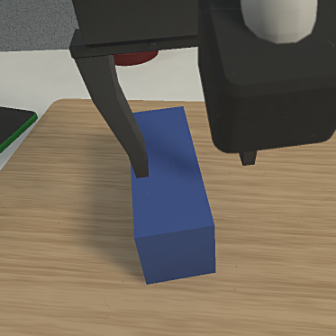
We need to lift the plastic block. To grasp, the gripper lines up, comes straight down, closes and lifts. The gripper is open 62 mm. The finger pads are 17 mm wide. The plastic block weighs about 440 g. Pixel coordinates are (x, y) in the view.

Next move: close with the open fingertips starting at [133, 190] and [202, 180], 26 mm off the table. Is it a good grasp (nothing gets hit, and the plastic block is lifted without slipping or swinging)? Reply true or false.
true
